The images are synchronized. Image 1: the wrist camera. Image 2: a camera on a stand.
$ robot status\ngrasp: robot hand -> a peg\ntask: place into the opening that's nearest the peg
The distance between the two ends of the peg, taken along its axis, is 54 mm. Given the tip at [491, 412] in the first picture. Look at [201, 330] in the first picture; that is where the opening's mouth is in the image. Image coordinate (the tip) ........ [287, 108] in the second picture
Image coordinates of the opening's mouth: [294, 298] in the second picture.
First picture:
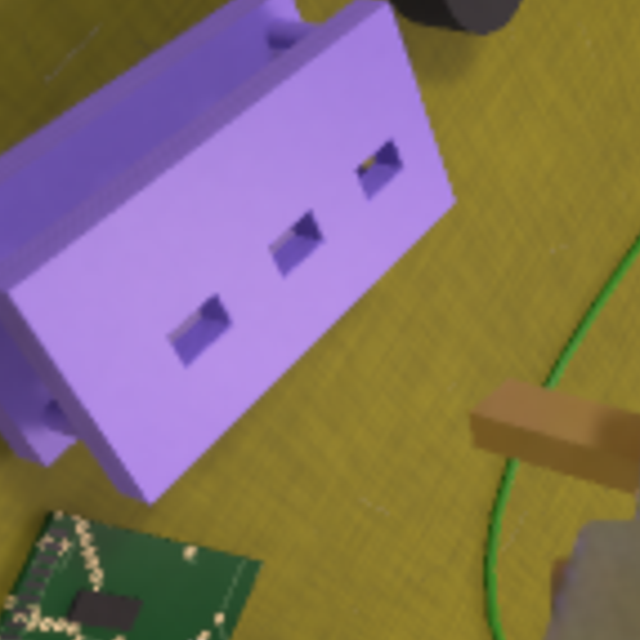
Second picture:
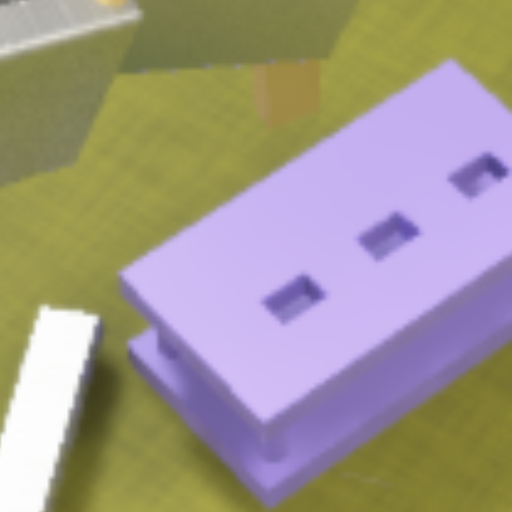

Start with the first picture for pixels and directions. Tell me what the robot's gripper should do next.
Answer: Roll the peg 14° anticlockwise, as seen from its tail end. Then guide it straight in.
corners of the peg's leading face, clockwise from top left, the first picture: [468, 412], [509, 378], [513, 412], [473, 446]
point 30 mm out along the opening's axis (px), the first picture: [375, 380]
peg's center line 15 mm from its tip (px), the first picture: [595, 441]
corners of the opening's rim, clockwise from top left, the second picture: [260, 301], [304, 272], [327, 294], [283, 324]
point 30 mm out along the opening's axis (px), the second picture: [289, 183]
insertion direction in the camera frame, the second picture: [0.00, 0.62, 0.79]
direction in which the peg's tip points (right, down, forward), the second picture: [0.00, 0.62, 0.79]
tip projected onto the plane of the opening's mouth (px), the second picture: [295, 297]
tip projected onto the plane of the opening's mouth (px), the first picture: [203, 329]
